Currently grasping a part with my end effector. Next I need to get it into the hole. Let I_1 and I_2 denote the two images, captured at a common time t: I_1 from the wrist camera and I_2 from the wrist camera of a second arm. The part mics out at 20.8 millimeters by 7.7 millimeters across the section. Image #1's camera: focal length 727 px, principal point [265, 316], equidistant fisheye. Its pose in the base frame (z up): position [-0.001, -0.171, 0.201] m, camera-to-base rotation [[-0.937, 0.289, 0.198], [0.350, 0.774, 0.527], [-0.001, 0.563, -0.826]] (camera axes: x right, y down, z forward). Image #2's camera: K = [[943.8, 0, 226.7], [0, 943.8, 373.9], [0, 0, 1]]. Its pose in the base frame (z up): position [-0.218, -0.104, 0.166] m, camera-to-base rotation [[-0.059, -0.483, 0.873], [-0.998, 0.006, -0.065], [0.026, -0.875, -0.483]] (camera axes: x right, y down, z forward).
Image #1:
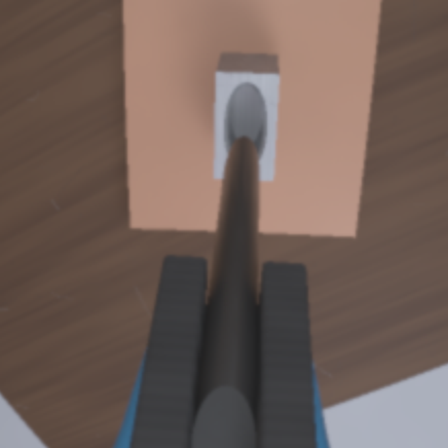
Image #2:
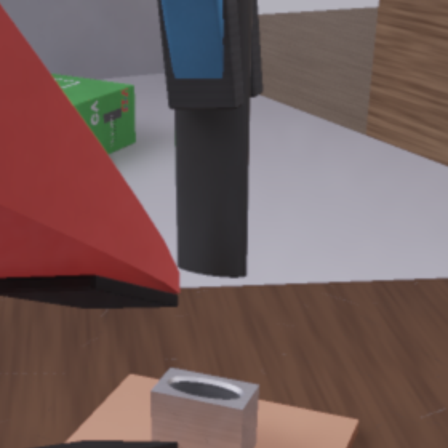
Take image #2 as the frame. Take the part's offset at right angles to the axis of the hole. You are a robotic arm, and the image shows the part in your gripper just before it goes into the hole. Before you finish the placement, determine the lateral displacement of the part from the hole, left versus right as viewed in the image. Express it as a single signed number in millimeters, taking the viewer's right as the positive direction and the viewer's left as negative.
+1.3 mm

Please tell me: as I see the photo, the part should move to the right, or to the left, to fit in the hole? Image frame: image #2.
To the left

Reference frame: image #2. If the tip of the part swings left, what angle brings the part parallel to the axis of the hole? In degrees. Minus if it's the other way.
1.1

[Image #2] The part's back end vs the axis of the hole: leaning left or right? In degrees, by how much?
1.1° left

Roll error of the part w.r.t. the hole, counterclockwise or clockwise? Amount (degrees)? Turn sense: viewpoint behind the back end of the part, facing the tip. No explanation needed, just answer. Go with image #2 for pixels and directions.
1.8° clockwise

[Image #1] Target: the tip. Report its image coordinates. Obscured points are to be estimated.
[241, 183]

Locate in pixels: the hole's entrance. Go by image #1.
[245, 127]

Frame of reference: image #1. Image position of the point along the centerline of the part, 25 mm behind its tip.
[236, 243]

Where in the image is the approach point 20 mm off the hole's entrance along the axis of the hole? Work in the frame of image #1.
[243, 157]

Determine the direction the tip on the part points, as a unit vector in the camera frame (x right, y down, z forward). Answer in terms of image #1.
[0.00, -0.58, 0.81]

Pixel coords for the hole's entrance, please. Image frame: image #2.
[205, 387]

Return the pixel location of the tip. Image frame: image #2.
[211, 270]

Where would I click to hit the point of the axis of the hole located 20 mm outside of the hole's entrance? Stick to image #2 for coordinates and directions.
[206, 327]

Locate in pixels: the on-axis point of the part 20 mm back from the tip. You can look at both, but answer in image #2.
[211, 201]

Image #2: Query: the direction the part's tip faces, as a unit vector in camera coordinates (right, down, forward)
[-0.01, 0.88, 0.48]

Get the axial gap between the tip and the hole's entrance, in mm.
37.8

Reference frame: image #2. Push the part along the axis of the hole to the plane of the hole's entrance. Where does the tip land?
[209, 388]

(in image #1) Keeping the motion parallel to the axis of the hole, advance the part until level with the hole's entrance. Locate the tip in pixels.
[245, 122]
